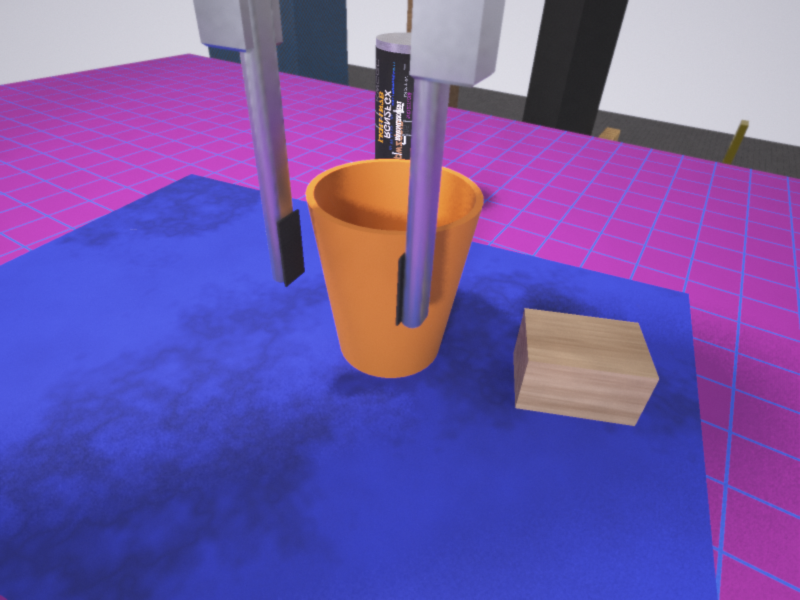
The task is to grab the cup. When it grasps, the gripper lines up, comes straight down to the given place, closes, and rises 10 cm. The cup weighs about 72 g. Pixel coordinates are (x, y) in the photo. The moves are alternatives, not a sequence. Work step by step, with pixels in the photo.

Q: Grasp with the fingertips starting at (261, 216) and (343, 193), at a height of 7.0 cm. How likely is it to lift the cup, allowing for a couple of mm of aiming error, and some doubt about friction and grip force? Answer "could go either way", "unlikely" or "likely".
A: Way in: clear.
Between the pads: nothing. They close 0.8 cm to the side of it.
Answer: unlikely

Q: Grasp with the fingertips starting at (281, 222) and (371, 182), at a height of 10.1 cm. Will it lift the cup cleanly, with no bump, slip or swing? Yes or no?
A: Way in: clear.
Between the pads: nothing. They close 0.7 cm short of it.
Answer: No
